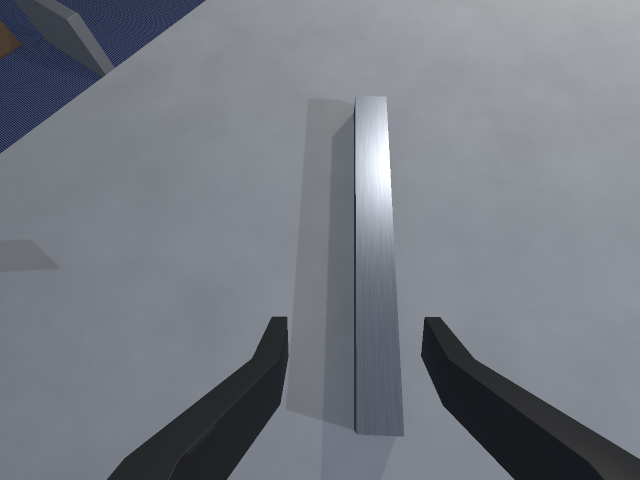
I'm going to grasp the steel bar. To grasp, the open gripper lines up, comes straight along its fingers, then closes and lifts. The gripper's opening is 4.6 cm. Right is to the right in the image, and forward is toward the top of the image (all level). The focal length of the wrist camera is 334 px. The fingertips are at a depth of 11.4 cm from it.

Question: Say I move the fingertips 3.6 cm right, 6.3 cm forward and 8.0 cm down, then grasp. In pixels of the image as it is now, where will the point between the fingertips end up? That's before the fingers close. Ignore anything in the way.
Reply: (397, 251)

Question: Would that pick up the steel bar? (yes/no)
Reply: no
